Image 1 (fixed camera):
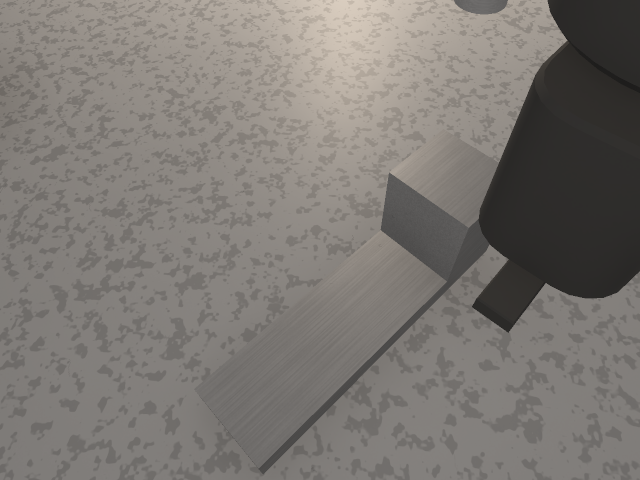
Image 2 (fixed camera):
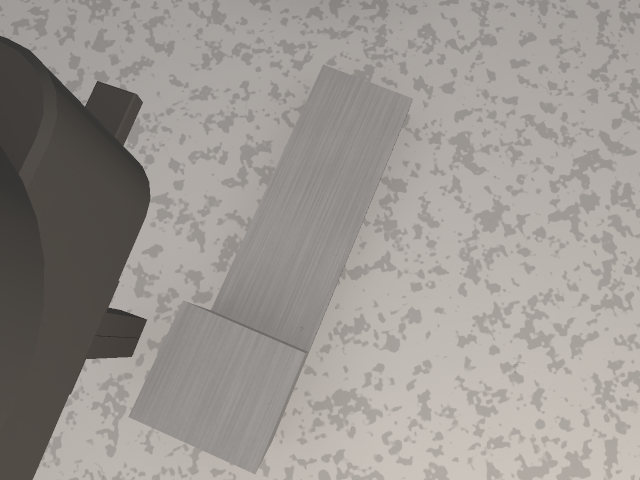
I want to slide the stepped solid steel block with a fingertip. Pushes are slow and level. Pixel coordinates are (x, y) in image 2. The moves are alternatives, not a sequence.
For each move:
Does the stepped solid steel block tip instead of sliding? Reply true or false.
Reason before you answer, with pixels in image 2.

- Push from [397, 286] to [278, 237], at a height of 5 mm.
Center of mass: [272, 296]
The push is 5 mm up, and the edge of the base is 25 mm past the center of mass.
Tipping takes table friction over about 5.0, and most tables have less.
Answer: false

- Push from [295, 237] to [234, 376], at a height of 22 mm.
Center of mass: [272, 296]
The push is 22 mm up, and the edge of the base is 53 mm past the center of mass.
Tipping takes table friction over about 2.4, and most tables have less.
Answer: false

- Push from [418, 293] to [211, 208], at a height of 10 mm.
Center of mass: [272, 296]
The push is 10 mm up, and the edge of the base is 25 mm past the center of mass.
Tipping takes table friction over about 2.5, and most tables have less.
Answer: false

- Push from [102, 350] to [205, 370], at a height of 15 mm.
Center of mass: [272, 296]
The push is 15 mm up, and the edge of the base is 25 mm past the center of mass.
Tipping takes table friction over about 1.7, and most tables have less.
Answer: false

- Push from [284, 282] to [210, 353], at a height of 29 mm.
Center of mass: [272, 296]
The push is 29 mm up, and the edge of the base is 41 mm past the center of mass.
Tipping takes table friction over about 1.4, and most tables have less.
Answer: false

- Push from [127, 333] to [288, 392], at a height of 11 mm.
Center of mass: [272, 296]
The push is 11 mm up, and the edge of the base is 25 mm past the center of mass.
Tipping takes table friction over about 2.3, and most tables have less.
Answer: false
